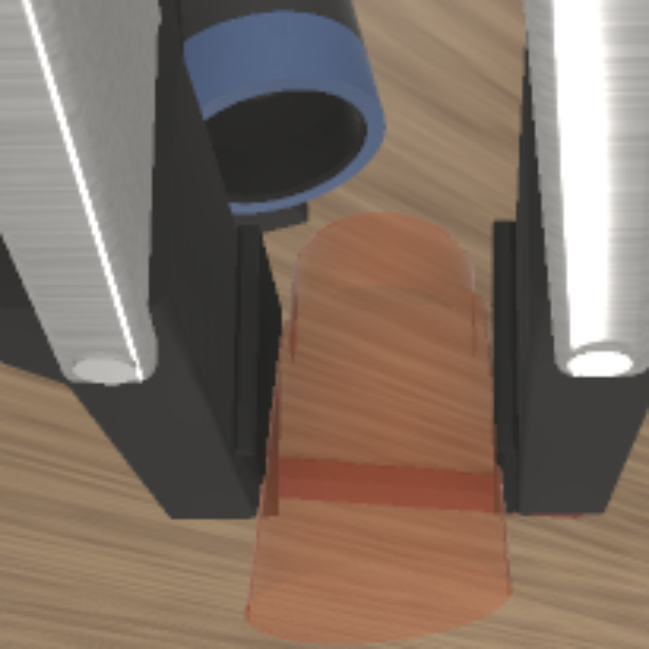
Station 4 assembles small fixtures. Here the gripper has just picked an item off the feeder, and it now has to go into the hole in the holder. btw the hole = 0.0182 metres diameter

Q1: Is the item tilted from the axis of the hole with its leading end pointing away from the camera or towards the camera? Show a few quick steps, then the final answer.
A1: If it were straight, the item would be seen about 64° from end-on
It's seen about 48° from end-on
Its rear end leans 64 - 48 = 16° towards the camera, so its leading end points away from the camera
=> away

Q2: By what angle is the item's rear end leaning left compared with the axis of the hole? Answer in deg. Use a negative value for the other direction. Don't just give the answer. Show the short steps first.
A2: Leading end at (384, 273)
30 mm back along its center line: (378, 532)
If it were straight, that would be at (461, 558)
The difference has a component of 74.2 px left
At about 10.89 px/mm, that's 74.2 / 10.89 = 6.8 mm
Its rear end leans asin(6.8 / 30) = 13° that way, so its leading end points right
=> 13
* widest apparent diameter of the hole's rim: 181 px
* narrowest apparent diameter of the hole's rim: 99 px
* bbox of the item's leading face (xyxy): [297, 212, 469, 330]
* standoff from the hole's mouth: 16.1 mm
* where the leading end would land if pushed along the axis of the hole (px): (344, 130)
